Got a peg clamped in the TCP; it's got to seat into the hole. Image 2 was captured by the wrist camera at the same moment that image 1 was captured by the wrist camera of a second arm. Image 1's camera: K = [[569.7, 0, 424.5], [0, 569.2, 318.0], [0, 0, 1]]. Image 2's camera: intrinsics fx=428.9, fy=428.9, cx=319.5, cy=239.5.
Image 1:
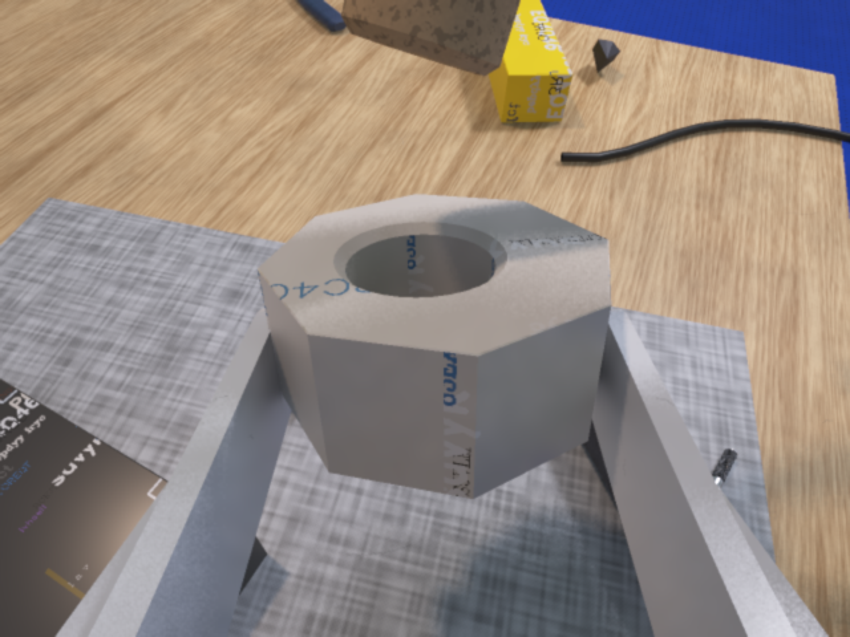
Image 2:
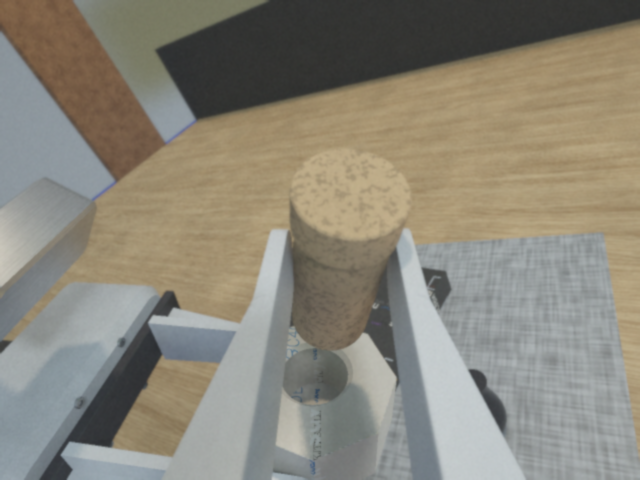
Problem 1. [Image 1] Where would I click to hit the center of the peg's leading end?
[418, 55]

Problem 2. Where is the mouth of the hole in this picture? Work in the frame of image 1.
[420, 254]

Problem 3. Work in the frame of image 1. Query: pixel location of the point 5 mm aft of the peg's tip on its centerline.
[426, 23]

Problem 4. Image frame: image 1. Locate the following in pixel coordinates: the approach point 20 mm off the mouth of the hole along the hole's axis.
[417, 147]

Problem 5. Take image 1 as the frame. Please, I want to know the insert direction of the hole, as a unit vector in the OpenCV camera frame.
[0.02, 0.85, 0.53]

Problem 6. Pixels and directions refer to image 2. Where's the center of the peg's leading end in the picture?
[329, 317]

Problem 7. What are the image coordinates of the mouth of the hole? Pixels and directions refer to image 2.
[314, 371]

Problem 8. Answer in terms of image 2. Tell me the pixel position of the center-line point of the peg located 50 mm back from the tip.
[342, 237]

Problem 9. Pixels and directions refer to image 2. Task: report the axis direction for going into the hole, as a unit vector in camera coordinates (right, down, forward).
[0.03, 0.81, 0.58]

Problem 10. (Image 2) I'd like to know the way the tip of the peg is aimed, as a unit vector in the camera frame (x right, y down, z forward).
[-0.06, 0.59, 0.81]

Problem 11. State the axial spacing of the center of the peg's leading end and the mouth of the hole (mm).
33.5 mm

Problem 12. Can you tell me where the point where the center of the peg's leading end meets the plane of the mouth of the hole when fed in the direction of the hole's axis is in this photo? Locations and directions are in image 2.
[330, 374]

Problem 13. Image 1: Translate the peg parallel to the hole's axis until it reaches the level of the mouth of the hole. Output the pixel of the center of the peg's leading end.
[423, 239]

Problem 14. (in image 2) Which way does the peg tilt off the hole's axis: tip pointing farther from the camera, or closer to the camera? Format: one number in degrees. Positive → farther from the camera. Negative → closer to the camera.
+18.7

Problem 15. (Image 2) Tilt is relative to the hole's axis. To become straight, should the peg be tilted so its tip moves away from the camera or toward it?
It should be tilted so its tip moves toward the camera.

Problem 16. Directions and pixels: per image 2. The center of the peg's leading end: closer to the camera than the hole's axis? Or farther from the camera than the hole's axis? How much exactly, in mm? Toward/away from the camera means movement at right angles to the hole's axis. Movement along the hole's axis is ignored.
Closer, 1.8 mm

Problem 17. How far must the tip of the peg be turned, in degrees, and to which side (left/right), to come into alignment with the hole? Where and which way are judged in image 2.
4.6 degrees, right

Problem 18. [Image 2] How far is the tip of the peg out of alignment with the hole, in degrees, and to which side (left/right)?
4.6 degrees, left

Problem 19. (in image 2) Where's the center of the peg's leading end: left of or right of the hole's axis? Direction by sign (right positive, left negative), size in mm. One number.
+6.8
